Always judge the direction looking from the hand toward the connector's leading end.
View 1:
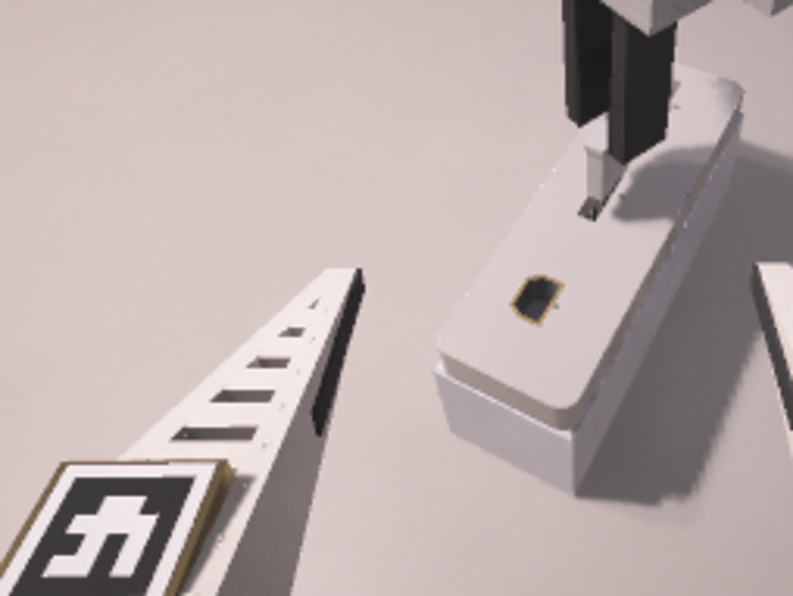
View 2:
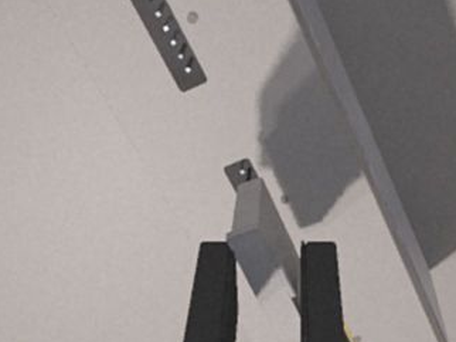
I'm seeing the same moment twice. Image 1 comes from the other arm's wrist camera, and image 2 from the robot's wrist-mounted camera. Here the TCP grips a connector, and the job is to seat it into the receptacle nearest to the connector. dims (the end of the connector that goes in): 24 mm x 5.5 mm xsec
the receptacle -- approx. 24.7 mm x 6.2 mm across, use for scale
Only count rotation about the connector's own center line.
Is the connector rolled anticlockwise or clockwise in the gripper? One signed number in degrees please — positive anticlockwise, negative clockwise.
22

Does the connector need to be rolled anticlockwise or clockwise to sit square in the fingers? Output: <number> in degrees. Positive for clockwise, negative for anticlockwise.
22
